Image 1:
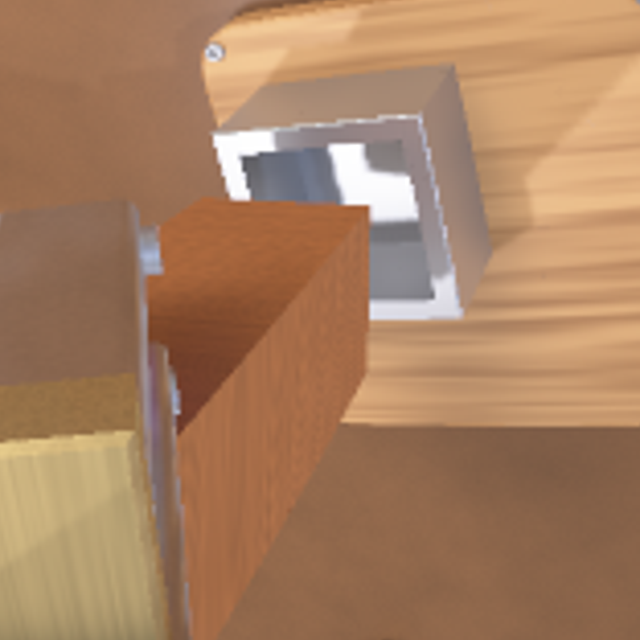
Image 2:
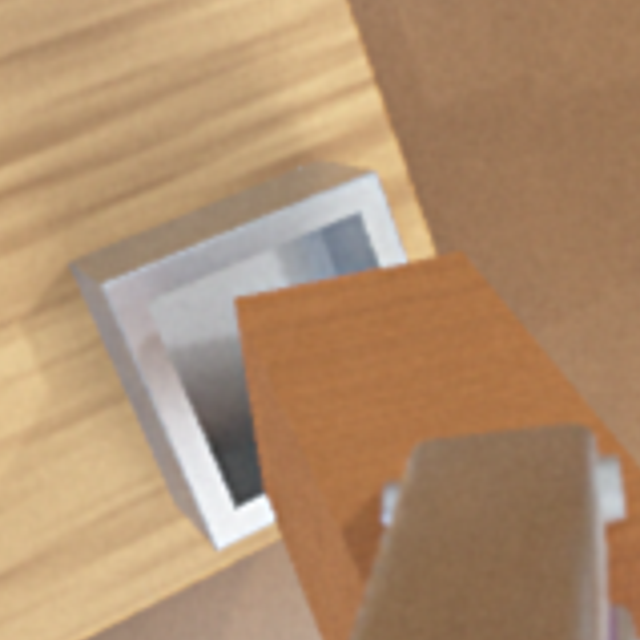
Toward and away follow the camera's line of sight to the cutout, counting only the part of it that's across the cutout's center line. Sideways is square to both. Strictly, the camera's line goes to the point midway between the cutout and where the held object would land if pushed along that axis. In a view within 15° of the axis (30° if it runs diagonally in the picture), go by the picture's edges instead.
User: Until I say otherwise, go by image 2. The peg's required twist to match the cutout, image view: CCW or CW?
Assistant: CCW

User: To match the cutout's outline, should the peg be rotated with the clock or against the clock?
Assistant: against

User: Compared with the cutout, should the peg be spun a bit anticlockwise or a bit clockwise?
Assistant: anticlockwise

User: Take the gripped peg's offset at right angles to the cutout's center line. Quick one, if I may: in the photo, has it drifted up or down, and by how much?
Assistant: Up, 2.9 mm

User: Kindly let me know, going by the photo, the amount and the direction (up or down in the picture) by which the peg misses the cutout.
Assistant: Up, 2.9 mm

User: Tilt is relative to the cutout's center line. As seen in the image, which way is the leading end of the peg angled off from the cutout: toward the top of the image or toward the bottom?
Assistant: top

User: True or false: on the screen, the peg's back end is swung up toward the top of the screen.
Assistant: False

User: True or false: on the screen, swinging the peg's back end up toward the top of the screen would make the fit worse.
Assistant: False

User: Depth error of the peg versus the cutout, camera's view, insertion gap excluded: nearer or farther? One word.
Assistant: farther

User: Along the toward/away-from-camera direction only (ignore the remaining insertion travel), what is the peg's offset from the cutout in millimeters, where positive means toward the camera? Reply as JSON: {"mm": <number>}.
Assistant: {"mm": -1.2}

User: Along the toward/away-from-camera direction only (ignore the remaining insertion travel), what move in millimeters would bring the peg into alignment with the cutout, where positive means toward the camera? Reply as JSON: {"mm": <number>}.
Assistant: {"mm": 1.2}
